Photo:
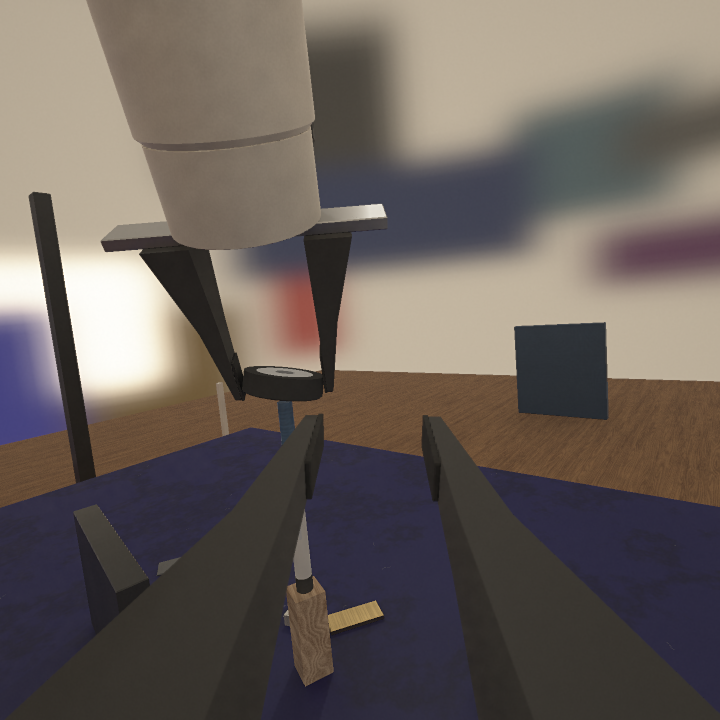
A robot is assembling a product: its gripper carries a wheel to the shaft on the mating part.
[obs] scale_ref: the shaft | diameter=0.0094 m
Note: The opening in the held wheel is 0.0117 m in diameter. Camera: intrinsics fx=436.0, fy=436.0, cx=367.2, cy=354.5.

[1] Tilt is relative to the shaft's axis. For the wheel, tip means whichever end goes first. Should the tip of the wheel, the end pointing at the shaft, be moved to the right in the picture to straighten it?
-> Yes
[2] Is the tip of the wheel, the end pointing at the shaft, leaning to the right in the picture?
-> No
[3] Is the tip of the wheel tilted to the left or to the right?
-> The tip is tilted to the left.
